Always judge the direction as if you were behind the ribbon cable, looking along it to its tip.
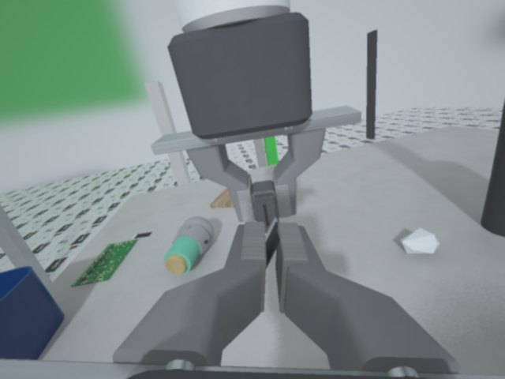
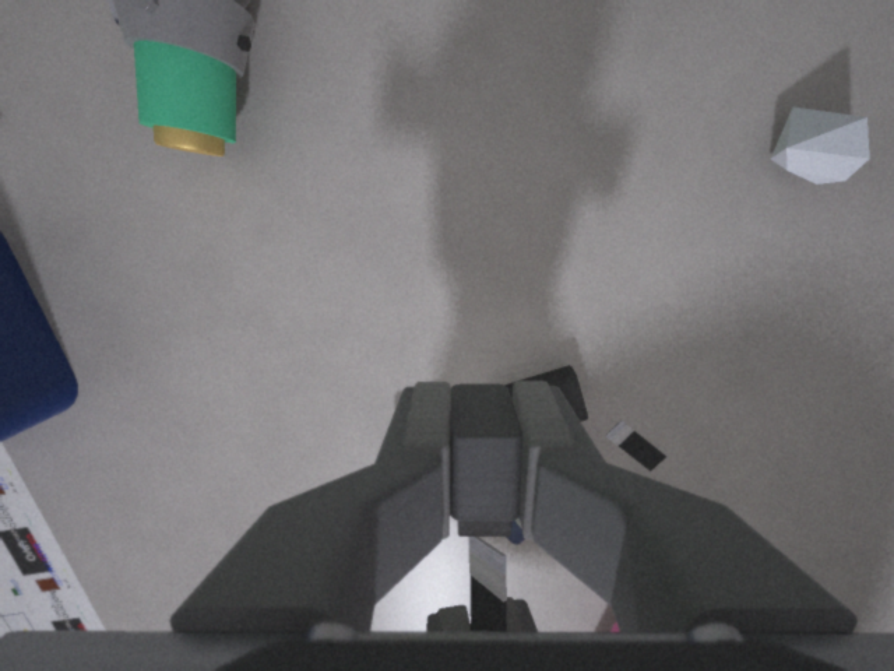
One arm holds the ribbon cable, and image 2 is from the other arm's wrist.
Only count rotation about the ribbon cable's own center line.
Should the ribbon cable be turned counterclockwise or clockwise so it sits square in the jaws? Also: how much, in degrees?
24.2° counterclockwise

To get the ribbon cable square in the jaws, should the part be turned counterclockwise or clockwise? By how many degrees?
24.2° counterclockwise

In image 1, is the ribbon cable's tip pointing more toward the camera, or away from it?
away

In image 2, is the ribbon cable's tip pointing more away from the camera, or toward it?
toward
